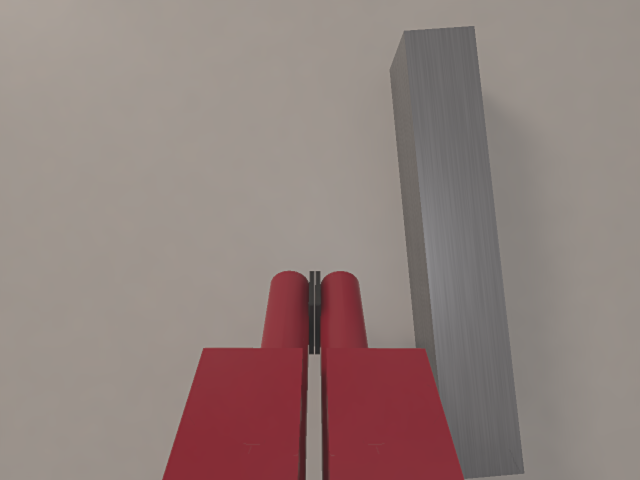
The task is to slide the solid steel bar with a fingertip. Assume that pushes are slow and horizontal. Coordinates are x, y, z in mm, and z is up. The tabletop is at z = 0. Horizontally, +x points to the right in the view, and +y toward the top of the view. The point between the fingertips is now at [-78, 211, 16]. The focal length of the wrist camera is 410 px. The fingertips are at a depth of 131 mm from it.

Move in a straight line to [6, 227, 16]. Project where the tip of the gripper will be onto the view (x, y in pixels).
[574, 247]

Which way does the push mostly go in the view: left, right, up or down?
right

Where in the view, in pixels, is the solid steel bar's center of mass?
[448, 245]

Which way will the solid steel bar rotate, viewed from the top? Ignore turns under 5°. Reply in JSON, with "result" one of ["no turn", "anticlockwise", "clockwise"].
{"result": "anticlockwise"}
